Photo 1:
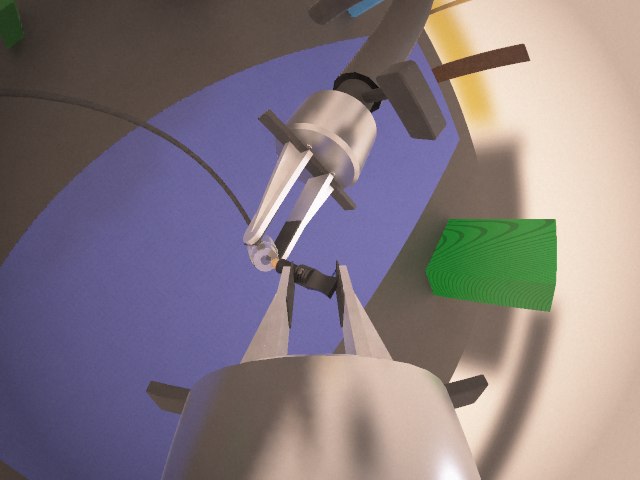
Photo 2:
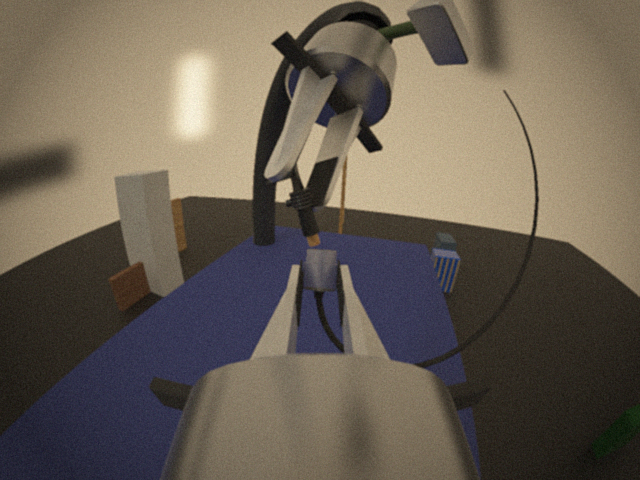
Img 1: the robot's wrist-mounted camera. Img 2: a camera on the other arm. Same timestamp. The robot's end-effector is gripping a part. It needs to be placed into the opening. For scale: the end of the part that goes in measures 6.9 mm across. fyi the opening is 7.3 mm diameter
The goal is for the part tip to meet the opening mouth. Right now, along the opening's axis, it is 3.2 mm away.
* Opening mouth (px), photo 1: x=265, y=260
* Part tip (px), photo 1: x=274, y=263
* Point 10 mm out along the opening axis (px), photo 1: x=268, y=267
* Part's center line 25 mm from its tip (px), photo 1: x=301, y=274
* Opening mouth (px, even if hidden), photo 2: x=322, y=250
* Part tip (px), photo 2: x=314, y=244
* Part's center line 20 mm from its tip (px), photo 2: x=305, y=212
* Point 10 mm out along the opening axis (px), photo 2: x=323, y=233
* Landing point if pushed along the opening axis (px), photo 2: x=314, y=249
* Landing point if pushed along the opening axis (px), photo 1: x=273, y=261
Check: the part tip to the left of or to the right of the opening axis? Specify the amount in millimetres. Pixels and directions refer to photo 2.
4.7 mm left
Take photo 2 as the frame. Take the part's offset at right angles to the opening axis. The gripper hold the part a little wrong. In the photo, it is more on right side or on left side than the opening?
Left side
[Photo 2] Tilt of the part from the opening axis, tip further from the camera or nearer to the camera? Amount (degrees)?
24° further
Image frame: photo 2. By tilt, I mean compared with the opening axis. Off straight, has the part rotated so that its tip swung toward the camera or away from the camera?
Away from the camera
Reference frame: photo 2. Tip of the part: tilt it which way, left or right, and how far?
19° to the left
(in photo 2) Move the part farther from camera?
Yes
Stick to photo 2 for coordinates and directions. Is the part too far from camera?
No
